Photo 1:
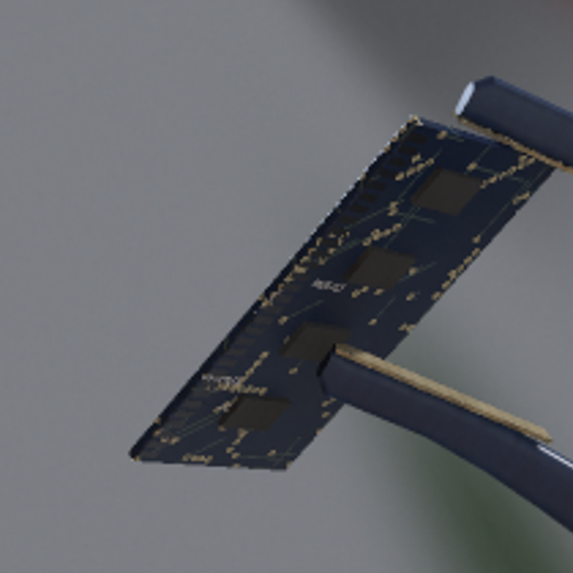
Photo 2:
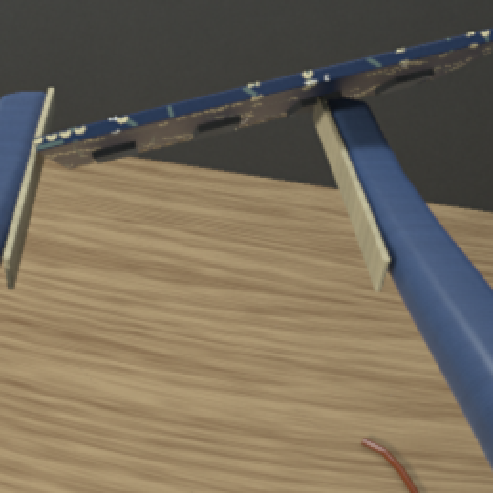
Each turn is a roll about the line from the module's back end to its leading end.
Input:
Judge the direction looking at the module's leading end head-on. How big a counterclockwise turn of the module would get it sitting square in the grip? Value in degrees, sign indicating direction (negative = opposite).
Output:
15
